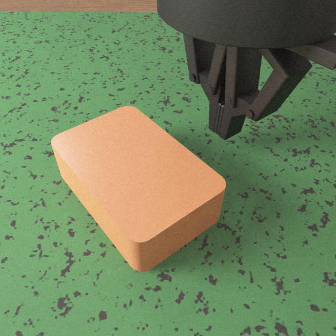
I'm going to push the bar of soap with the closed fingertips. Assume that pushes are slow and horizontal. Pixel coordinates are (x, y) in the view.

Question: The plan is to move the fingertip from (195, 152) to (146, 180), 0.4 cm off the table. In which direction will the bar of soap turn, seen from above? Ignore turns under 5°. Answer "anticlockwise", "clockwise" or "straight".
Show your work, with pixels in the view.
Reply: In the view, it goes mostly left.
The center of mass is at (134, 177). Projected to the push's height, it's at (135, 186).
The push's line passes through the center of mass.
Pushing left, through the center of mass, slides it with almost no turn.
Answer: straight
